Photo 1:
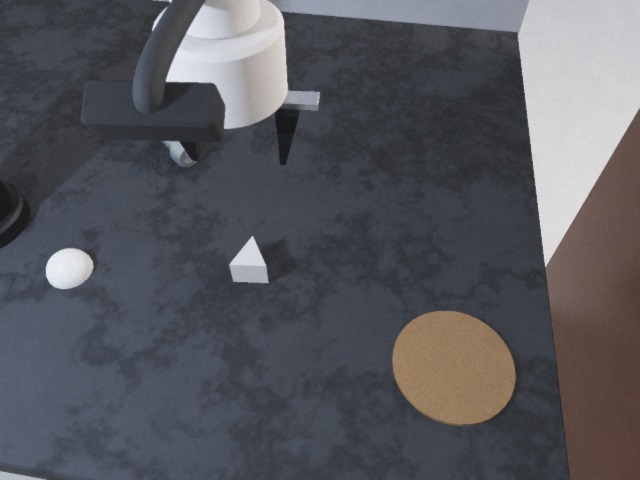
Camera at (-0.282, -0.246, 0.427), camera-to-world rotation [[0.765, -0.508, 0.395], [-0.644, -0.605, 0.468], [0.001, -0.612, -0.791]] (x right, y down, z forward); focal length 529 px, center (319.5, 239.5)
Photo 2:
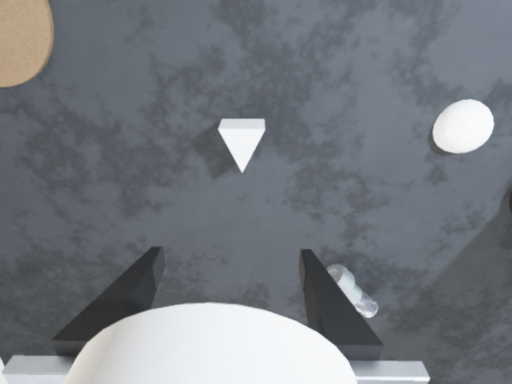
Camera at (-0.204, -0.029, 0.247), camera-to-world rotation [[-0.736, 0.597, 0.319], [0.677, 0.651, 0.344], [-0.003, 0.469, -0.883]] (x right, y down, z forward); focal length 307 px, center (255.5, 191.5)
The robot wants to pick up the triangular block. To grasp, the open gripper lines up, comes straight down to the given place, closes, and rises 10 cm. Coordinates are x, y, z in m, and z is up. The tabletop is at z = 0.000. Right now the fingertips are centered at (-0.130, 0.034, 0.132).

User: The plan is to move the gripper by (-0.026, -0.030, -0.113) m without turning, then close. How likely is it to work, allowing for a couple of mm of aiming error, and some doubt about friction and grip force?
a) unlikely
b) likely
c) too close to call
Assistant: c
